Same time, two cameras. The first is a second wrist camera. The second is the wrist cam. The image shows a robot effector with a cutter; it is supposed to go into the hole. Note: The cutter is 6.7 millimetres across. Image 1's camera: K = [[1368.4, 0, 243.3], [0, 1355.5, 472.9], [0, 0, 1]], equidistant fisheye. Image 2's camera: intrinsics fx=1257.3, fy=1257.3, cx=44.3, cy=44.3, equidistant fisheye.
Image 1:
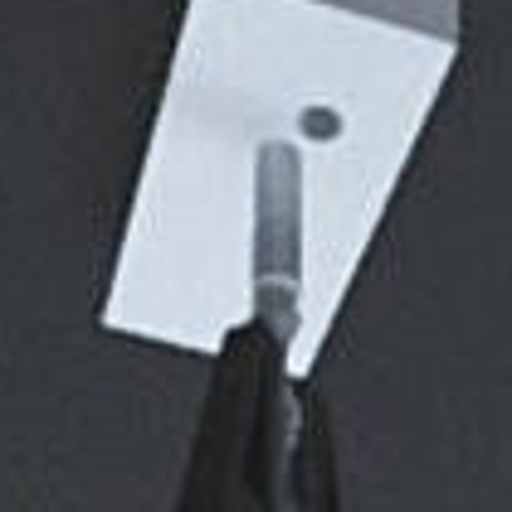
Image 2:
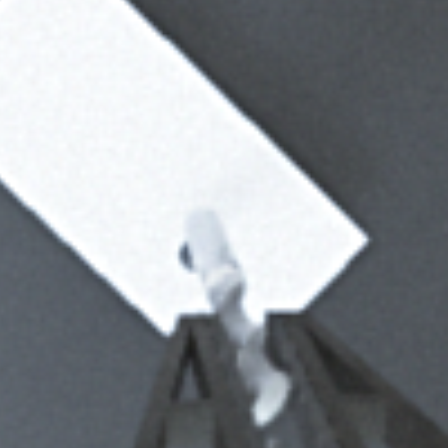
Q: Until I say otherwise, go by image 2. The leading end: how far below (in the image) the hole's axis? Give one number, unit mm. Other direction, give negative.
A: -6.2
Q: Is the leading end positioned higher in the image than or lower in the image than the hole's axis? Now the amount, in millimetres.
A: 6.2 mm higher
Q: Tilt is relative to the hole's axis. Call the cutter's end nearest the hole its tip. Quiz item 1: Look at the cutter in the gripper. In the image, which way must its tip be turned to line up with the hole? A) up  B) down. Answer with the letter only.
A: B
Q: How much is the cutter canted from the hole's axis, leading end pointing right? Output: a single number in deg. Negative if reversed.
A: -0.2
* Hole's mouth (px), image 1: (319, 124)
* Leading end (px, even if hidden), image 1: (278, 155)
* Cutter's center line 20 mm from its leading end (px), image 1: (277, 244)
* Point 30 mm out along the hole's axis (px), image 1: (297, 266)
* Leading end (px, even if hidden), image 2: (202, 225)
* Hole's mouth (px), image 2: (197, 254)
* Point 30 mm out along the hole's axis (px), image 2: (220, 297)
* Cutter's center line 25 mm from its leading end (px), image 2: (221, 276)
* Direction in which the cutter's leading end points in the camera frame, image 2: [0.00, -0.17, 0.99]
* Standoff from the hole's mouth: 4.6 mm
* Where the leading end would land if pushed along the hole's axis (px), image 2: (198, 220)
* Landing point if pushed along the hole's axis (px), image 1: (281, 136)
